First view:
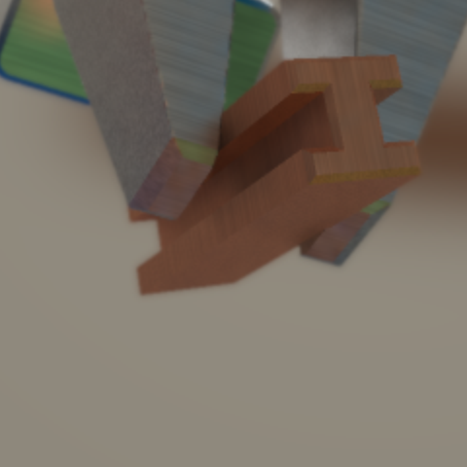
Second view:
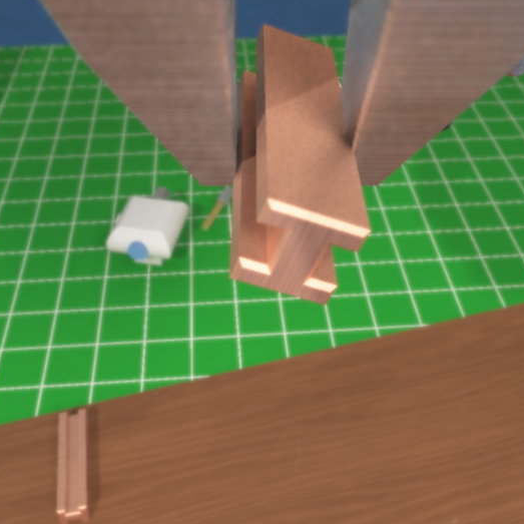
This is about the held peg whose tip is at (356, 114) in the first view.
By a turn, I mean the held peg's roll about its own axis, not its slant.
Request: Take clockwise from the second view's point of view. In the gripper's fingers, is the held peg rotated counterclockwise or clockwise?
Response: Clockwise
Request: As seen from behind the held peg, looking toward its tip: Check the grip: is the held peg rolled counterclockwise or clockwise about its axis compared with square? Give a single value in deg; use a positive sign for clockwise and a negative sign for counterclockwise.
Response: 21
